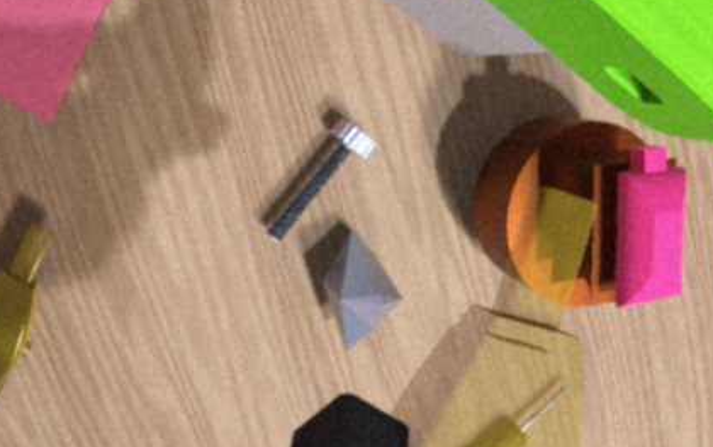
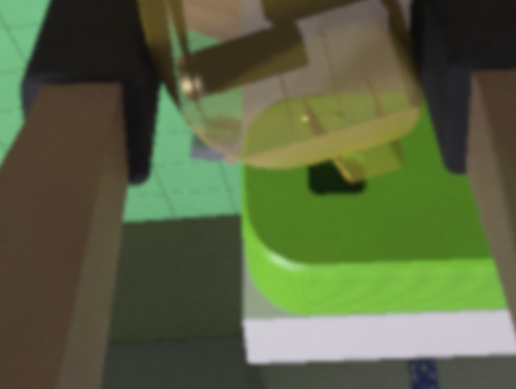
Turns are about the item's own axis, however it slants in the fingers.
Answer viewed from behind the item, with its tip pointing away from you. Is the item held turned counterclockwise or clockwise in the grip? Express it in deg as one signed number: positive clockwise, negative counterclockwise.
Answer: -9
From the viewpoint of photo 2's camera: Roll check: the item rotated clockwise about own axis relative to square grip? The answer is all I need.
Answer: no
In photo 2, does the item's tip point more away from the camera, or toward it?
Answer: away
